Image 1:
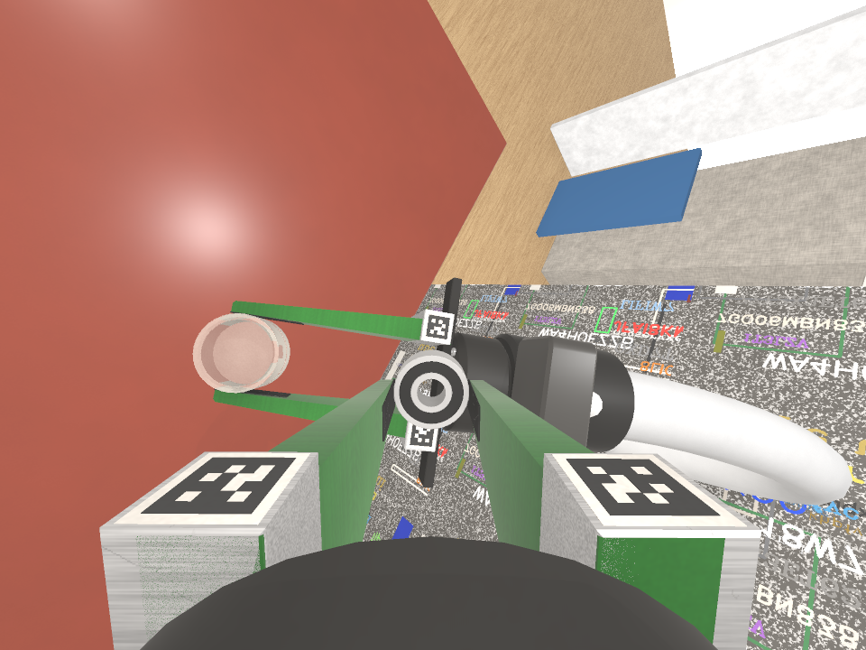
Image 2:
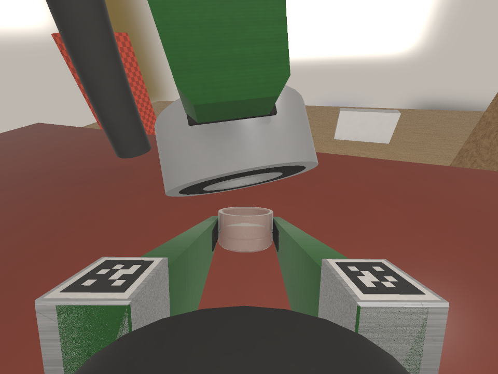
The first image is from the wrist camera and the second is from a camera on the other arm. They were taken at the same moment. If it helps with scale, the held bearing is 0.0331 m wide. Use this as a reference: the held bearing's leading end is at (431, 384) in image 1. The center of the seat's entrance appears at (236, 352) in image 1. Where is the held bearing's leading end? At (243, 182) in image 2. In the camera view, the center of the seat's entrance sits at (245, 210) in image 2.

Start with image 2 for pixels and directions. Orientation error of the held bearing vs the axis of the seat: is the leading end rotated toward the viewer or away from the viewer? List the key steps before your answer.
If it were straight, the held bearing would be seen about 88° from end-on
It's seen about 96° from end-on
Its rear end leans 96 - 88 = 8° away from the viewer, so its leading end points toward the viewer
=> toward
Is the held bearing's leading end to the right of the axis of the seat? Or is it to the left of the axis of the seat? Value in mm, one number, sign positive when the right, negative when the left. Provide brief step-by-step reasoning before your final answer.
Leading end at (243, 182), seat at (245, 210)
Gap along the axis ≈ 23.5 mm
Pushed straight in, it lands at (242, 282)
Its miss has a component of 2.2 px to the left
Scale that way ≈ 2.06 px/mm
Offset = 2.2 / 2.06 = 1.1 mm
=> -1.1
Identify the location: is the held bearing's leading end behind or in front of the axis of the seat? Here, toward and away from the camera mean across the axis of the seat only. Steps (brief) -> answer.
Image 2: leading end at (243, 182), seat at (245, 210)
Image 1: leading end at (431, 384), seat at (236, 352)
Let g be the gap along the axis, d the offset away from image 2's camera, and s the offset to the right in image 2
s ≈ -1.0 mm
In image 2 it looks 6.4 mm out along the axis: 0.98 g + 0.17 d = 6.4
In image 1 it looks -80.2 mm out along the axis: 0.36 g + 0.92 d - 0.14 s = -80.2
Solving: g = 23.3 mm, d = -96.4 mm
=> in front
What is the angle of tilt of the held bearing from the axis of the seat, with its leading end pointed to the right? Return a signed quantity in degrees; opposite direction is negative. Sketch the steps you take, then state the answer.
Leading end at (243, 182)
10 mm back along its center line: (234, 140)
If it were straight, that would be at (243, 137)
The difference has a component of 9.1 px to the left
At about 4.37 px/mm, that's 9.1 / 4.37 = 2.1 mm
Its rear end leans asin(2.1 / 10) = 12° that way, so its leading end points to the right
=> 12
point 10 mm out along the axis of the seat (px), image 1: (227, 352)
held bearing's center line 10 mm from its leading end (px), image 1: (431, 390)
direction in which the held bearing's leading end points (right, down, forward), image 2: [0.20, 0.98, -0.07]
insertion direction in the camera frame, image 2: [-0.01, 1.00, 0.06]
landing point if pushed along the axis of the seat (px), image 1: (424, 379)
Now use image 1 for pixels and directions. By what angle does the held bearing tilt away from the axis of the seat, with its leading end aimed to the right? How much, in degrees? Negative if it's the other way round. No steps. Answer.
9
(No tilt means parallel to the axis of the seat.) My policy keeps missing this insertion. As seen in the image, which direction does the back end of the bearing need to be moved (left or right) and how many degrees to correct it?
Right, 9 degrees
